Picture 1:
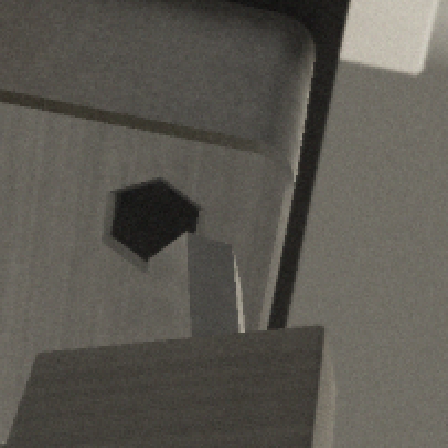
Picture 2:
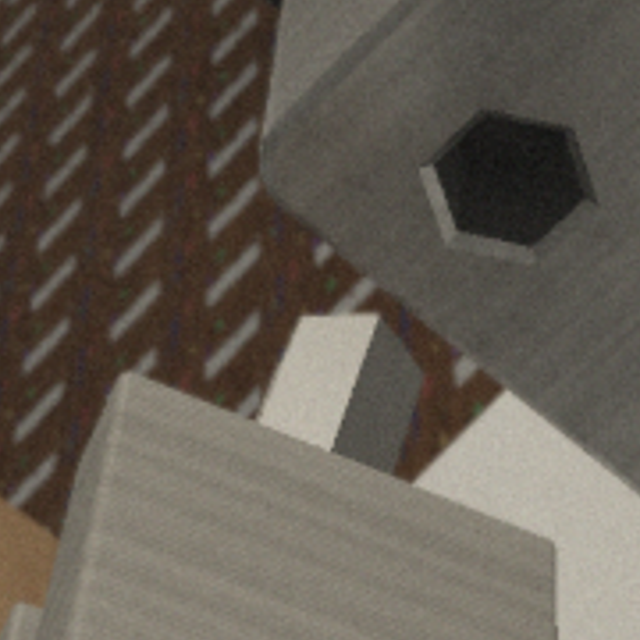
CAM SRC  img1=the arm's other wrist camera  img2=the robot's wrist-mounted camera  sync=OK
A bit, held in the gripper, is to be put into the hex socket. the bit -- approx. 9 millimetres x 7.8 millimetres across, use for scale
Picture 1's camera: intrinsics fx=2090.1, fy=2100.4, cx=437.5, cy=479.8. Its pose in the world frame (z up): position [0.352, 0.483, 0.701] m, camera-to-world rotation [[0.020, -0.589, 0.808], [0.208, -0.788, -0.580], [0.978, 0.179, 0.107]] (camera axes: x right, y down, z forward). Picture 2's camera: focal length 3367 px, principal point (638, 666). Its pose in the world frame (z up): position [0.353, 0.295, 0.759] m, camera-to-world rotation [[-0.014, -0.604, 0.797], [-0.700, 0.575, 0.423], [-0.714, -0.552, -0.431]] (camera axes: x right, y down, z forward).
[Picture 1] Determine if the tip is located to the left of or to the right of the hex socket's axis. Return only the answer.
right

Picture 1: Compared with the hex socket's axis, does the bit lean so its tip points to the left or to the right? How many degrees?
8° left

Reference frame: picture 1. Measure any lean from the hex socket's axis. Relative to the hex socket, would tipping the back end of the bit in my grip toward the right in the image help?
No

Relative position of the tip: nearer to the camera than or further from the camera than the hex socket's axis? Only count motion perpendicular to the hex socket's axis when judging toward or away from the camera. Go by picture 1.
nearer

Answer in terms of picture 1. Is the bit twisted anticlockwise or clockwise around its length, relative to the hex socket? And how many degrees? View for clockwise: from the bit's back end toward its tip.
19° anticlockwise

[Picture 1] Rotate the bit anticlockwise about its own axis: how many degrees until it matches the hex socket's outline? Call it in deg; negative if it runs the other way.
-19
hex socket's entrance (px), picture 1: (153, 226)
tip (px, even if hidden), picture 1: (195, 270)
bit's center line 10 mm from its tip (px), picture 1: (198, 328)
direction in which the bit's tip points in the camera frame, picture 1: [-0.12, -0.60, 0.79]
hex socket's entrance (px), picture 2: (509, 188)
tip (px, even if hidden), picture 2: (349, 371)
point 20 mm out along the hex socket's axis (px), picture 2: (504, 357)
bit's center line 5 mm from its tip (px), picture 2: (335, 411)
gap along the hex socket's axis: 19 mm
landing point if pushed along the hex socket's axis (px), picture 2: (366, 210)
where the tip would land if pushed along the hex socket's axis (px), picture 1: (216, 173)

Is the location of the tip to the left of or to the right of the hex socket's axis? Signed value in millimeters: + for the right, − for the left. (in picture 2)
-9

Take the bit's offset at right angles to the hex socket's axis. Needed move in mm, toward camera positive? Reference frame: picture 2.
2 mm

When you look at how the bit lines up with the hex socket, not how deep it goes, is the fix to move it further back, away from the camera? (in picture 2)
No
